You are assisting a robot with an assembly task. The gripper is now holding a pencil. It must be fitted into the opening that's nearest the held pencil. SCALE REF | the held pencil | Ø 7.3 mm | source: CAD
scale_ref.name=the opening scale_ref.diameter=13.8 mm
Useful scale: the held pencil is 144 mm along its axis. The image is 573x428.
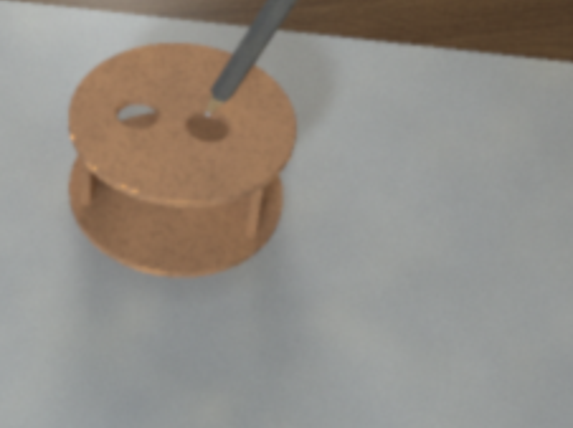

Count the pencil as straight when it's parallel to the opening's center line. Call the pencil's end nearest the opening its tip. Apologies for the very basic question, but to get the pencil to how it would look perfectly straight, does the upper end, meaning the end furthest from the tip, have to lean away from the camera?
Yes
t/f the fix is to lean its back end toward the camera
false
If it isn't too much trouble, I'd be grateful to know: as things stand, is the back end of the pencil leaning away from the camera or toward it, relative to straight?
Toward
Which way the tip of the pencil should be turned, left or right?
It should be turned to the right.
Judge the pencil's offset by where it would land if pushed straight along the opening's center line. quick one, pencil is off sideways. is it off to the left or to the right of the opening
to the left
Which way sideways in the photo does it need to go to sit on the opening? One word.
right
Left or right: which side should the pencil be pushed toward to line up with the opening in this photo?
right
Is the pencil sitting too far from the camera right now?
No
